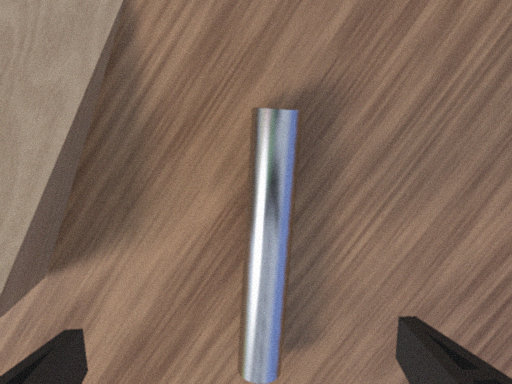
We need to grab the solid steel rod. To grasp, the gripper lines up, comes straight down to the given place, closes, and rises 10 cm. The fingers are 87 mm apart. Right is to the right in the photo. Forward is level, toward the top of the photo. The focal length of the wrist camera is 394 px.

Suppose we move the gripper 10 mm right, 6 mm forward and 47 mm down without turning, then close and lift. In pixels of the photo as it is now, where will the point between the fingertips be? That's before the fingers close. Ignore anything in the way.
(266, 257)

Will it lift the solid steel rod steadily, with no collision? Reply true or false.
false
